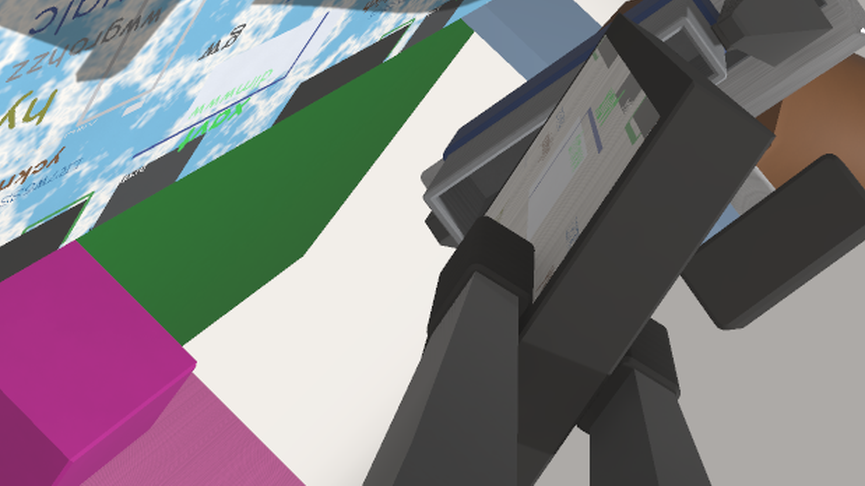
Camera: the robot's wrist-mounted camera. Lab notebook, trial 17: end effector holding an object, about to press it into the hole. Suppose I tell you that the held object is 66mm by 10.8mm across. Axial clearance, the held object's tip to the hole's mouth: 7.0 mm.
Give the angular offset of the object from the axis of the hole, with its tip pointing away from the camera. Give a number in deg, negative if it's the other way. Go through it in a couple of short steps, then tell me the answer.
Tip at (553, 155)
50 mm back along its center line: (555, 204)
If it were straight, that would be at (522, 239)
The difference has a component of 42.8 px toward the camera
At about 5.39 px/mm, that's 42.8 / 5.39 = 7.9 mm
Its tail end leans asin(7.9 / 50) = 9° that way, so its tip points away from the camera
=> 9
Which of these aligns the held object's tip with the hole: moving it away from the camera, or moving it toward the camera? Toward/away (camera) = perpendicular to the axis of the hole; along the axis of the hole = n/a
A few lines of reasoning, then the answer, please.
Tip at (553, 155), hole at (570, 138)
Gap along the axis ≈ 7.0 mm
Pushed straight in, it lands at (556, 145)
Its miss has a component of 11.7 px away from the camera
Scale that way ≈ 4.39 px/mm
Offset = 11.7 / 4.39 = 2.7 mm
=> toward
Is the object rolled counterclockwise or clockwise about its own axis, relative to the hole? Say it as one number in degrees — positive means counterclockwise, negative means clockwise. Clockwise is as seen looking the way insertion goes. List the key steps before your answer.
Across its tip, its midline runs from (533, 142) to (572, 168)
Matched to the hole, that would run from (539, 136) to (566, 174)
So it's rolled about 20° counterclockwise
=> 20
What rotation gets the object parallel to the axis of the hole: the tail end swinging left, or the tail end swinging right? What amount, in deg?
left, 4°
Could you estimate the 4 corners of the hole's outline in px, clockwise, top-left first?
(434, 199), (682, 29), (714, 74), (465, 240)
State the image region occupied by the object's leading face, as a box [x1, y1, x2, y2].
[449, 14, 658, 292]
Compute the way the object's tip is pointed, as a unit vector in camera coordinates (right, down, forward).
[-0.01, -0.13, 0.99]
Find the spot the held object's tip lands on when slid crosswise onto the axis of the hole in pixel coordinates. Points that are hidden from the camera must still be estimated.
(567, 147)
